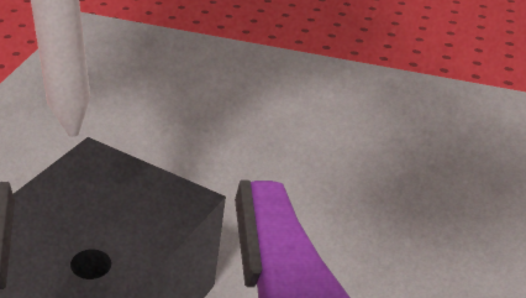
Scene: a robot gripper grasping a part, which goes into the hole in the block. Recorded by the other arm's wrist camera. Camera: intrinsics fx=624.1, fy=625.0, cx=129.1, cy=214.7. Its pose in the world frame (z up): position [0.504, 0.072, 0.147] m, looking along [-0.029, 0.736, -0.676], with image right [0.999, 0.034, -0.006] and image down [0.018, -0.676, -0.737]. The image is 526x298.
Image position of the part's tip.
[73, 134]
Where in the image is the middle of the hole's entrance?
[90, 263]
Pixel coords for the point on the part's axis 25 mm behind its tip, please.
[58, 23]
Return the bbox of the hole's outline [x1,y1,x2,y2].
[70, 249, 111, 279]
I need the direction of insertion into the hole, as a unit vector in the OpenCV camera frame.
[0.01, 0.74, 0.68]
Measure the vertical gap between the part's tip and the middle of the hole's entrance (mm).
29.9 mm
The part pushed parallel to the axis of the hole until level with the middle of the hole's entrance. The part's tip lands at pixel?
[81, 230]
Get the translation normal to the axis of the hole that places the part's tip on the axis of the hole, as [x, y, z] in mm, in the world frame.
[3.4, -11.4, 0.0]
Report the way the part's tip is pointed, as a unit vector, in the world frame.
[0.07, -0.13, -0.99]
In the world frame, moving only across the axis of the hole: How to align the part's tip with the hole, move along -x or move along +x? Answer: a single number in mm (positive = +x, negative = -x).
3.4
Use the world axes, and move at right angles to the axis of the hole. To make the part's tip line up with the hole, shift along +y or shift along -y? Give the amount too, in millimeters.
-y, 11.4 mm
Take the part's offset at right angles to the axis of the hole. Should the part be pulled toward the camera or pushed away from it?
pulled
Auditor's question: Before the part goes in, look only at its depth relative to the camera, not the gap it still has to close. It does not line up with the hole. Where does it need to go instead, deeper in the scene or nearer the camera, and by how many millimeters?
Nearer the camera, 11.7 mm
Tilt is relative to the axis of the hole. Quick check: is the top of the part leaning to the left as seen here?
Yes.
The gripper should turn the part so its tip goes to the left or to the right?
So the tip goes to the left.
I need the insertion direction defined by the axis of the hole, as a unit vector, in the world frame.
[0.00, 0.00, -1.00]
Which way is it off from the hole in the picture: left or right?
Left
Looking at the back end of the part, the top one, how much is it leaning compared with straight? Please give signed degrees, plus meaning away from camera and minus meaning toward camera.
+8°
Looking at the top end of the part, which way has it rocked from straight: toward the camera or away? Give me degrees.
Away from the camera, 8°
